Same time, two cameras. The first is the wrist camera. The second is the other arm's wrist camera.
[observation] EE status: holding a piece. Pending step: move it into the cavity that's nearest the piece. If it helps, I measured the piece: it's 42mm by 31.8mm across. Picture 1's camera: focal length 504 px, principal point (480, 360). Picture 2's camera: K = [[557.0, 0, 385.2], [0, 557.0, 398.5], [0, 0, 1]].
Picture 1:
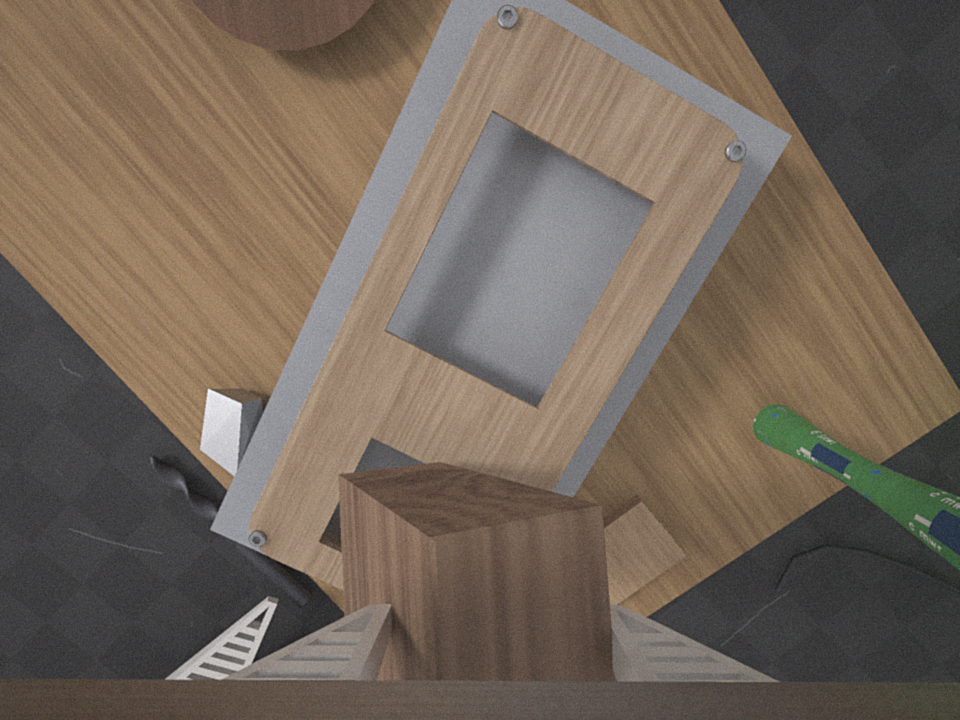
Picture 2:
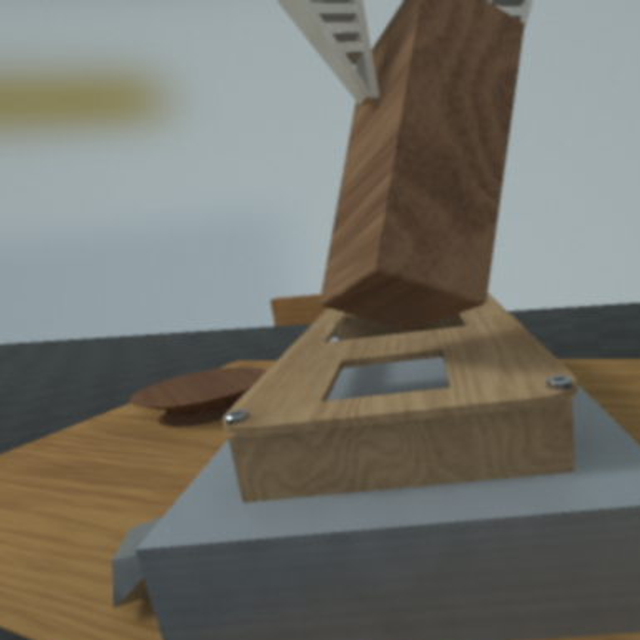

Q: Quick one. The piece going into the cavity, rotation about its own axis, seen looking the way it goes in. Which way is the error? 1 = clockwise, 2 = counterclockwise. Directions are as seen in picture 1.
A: 2
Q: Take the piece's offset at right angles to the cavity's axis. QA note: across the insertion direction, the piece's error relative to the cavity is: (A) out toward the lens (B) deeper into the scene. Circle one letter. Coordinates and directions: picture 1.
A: A
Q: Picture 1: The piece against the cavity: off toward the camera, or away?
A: toward the camera
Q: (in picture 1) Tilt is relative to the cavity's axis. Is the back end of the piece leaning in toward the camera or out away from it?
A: toward
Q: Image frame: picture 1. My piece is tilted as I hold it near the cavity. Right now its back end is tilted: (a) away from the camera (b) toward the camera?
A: b
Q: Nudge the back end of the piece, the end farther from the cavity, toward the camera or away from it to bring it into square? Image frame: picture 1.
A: Away from it
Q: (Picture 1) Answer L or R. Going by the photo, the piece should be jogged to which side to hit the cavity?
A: L
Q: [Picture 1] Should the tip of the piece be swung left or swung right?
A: It should be swung right.
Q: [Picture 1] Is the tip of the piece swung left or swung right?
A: It's swung left.
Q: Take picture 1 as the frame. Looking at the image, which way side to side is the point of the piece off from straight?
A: Left
